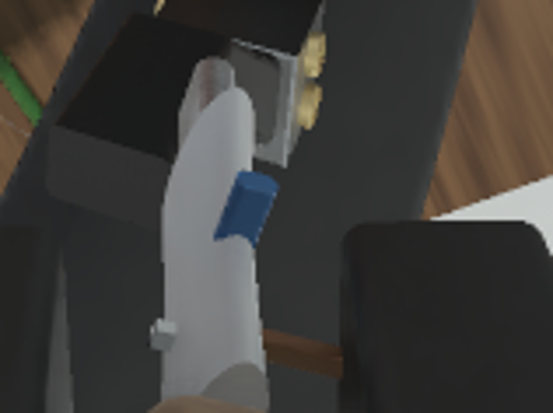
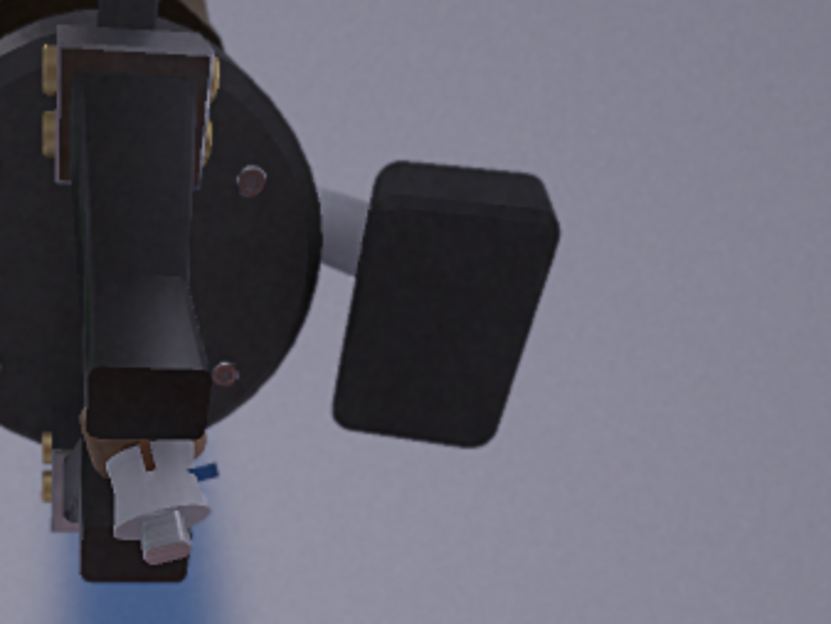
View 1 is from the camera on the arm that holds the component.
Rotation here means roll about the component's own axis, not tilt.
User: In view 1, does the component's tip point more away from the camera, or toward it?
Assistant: away

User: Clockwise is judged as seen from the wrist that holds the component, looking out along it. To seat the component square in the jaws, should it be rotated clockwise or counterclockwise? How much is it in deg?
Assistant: counterclockwise, 18°
